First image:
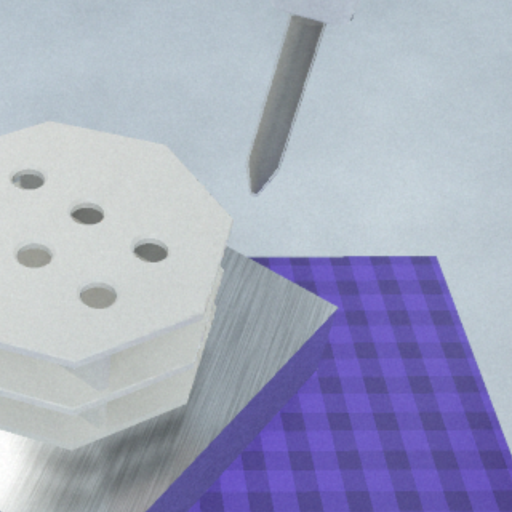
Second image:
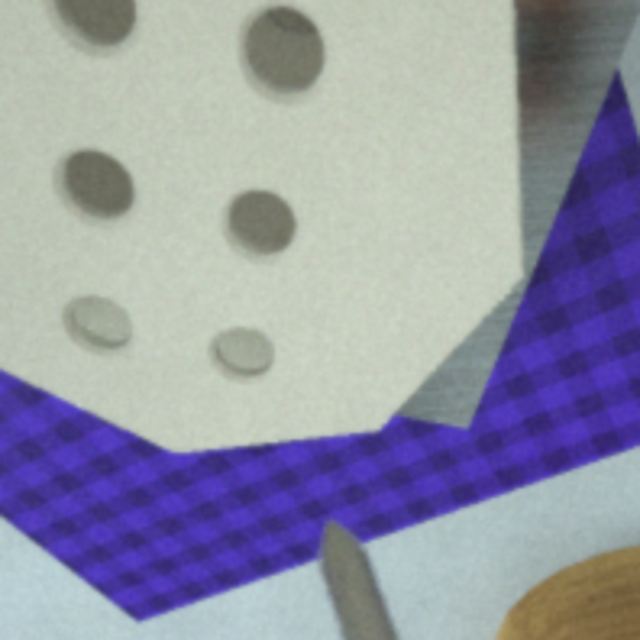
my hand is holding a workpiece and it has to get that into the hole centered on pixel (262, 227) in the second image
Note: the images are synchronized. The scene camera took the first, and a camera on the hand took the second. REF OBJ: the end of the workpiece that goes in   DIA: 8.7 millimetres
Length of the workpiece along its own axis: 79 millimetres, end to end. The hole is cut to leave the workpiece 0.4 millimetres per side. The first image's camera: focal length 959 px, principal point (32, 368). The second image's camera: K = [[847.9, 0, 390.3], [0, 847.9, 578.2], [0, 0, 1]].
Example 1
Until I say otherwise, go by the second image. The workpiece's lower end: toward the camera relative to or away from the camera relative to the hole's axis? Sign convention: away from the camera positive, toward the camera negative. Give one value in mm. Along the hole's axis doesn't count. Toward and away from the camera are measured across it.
40.4
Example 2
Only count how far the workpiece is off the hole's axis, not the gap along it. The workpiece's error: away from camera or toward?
Away from the camera.
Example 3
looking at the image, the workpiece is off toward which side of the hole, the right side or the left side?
the right side
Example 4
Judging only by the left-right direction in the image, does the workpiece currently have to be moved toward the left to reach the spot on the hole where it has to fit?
Yes
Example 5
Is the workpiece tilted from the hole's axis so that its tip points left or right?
Left
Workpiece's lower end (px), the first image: (253, 194)
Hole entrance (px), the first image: (87, 211)
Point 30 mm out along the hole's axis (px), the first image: (91, 120)
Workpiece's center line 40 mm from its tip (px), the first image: (302, 37)
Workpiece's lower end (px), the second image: (331, 523)
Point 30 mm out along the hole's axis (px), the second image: (235, 360)
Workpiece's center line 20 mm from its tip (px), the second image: (363, 618)
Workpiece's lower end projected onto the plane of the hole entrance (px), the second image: (335, 455)
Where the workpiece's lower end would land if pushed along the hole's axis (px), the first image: (243, 242)
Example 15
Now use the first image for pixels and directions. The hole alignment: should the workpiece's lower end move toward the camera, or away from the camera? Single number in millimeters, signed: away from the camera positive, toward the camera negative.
5.7
